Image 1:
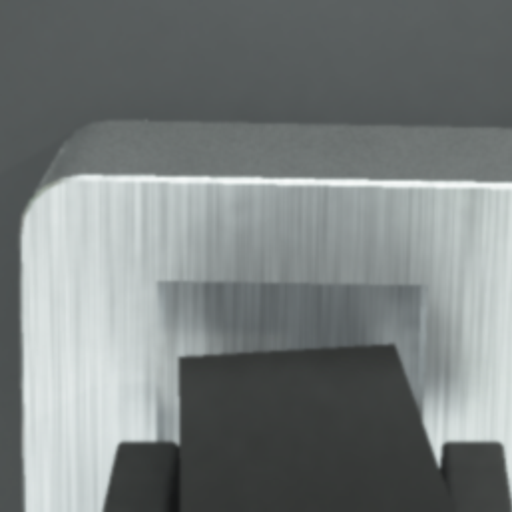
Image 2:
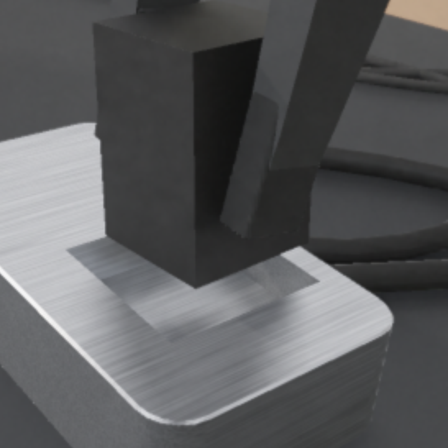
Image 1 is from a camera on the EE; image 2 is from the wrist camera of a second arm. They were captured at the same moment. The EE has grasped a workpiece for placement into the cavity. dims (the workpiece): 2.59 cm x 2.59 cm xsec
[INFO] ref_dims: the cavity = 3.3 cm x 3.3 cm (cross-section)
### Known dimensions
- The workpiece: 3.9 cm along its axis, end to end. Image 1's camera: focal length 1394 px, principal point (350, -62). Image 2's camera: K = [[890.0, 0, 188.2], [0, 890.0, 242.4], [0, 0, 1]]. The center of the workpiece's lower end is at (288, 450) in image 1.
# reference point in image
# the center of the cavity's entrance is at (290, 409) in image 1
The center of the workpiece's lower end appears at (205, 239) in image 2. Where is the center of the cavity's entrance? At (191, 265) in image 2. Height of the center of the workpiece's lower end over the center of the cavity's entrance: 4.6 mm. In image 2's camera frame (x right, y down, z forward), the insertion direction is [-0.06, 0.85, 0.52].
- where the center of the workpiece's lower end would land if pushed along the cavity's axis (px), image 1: (289, 430)
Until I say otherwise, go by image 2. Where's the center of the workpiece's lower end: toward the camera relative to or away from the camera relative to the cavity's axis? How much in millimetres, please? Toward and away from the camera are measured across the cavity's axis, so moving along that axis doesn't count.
2 mm away
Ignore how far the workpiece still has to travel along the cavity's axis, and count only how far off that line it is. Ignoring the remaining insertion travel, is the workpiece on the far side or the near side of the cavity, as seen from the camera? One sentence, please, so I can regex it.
It is on the far side.
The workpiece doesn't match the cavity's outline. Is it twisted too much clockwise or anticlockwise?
anticlockwise
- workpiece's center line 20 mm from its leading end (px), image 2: (205, 133)
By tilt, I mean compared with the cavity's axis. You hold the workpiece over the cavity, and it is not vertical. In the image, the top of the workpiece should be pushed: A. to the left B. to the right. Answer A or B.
B
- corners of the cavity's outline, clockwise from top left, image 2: (65, 249), (206, 204), (320, 281), (171, 343)
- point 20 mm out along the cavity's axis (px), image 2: (198, 166)
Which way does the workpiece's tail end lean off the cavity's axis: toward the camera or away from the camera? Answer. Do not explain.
away
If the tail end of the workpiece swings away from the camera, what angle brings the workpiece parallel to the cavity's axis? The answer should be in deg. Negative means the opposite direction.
-5
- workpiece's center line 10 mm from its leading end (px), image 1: (295, 496)
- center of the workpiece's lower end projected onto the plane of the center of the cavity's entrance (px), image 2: (204, 260)
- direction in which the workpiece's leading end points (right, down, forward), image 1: [-0.13, -0.16, 0.98]
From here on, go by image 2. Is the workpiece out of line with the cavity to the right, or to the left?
right
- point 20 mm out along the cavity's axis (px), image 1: (285, 500)
